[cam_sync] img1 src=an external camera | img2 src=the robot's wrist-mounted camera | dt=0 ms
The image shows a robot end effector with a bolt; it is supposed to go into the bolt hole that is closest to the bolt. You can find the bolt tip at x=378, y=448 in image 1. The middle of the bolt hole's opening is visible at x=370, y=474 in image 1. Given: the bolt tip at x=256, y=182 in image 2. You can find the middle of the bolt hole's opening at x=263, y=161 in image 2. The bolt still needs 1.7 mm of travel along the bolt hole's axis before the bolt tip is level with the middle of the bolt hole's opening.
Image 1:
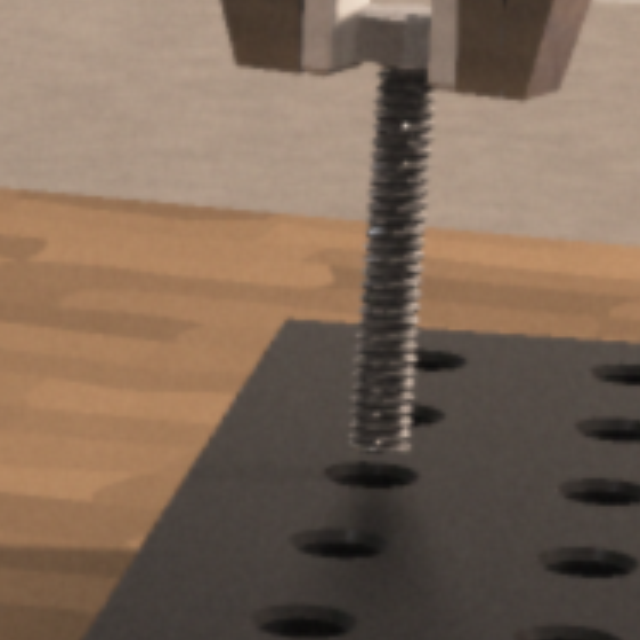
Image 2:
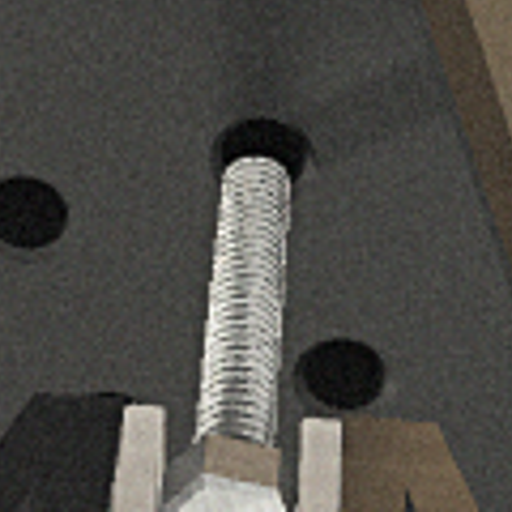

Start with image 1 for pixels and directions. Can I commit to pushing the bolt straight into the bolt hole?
No. Tilt the bolt's back end 3° to the near side, pivoting on its tip. Then slide it straight in.
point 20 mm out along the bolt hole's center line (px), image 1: x=386, y=162
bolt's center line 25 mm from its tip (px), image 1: x=409, y=50
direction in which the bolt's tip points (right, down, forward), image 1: [-0.06, 0.96, 0.29]
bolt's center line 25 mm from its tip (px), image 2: x=229, y=498
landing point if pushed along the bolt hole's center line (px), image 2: x=257, y=165
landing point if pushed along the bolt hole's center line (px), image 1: x=377, y=474
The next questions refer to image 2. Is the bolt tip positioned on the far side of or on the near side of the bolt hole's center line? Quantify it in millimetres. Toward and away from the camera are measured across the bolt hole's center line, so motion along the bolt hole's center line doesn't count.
far side, 0.3 mm
